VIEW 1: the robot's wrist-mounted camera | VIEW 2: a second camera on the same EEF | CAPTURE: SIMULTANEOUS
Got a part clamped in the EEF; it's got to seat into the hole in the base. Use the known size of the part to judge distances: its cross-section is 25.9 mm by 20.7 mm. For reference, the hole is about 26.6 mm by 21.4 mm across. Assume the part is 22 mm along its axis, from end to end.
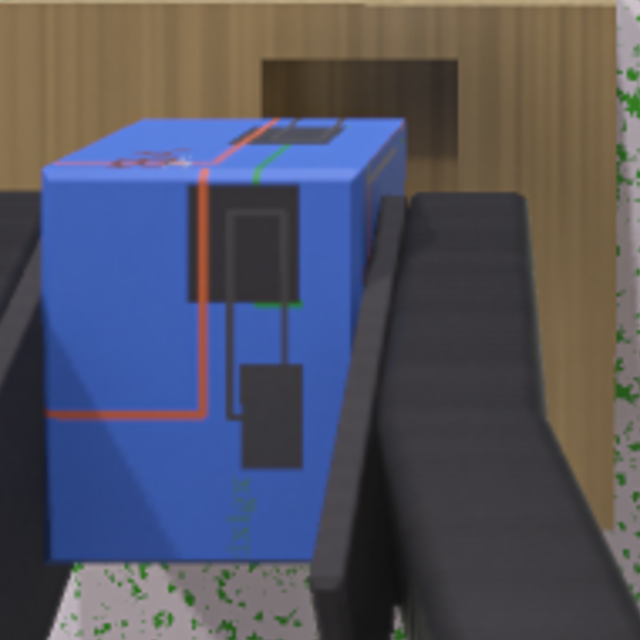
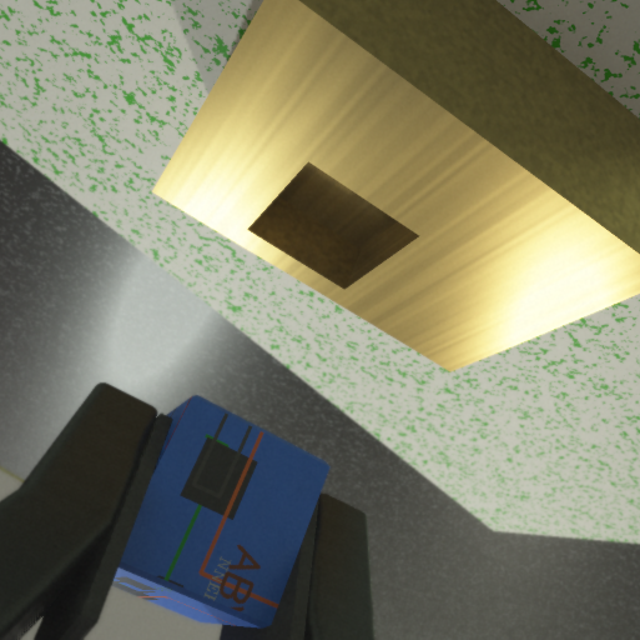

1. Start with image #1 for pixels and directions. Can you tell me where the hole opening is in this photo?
(360, 181)
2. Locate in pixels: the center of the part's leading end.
(276, 278)
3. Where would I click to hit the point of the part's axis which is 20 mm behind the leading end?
(207, 360)
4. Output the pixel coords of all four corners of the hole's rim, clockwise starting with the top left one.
(261, 59), (458, 59), (458, 302), (261, 302)
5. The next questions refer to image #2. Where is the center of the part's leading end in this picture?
(231, 444)
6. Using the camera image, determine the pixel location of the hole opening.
(328, 232)
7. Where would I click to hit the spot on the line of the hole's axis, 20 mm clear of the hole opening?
(284, 329)
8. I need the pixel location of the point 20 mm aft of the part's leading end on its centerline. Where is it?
(168, 583)
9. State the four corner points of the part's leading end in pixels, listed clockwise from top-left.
(149, 429), (197, 394), (325, 461), (258, 483)
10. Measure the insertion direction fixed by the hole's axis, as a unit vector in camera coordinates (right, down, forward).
[0.30, -0.81, 0.51]
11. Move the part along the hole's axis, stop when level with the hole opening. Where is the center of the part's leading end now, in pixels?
(328, 232)
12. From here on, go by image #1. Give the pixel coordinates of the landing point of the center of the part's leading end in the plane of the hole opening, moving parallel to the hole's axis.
(360, 180)
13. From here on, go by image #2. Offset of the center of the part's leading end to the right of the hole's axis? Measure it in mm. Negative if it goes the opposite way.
0
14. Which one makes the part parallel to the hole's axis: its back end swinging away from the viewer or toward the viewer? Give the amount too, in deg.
0 degrees
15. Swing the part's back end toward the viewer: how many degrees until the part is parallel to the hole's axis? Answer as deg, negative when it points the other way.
0
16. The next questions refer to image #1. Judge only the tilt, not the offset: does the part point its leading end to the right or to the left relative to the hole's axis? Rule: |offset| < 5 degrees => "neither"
neither
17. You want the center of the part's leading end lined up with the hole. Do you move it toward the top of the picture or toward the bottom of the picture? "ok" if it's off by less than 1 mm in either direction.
ok
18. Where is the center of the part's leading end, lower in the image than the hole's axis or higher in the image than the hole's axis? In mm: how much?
0 mm
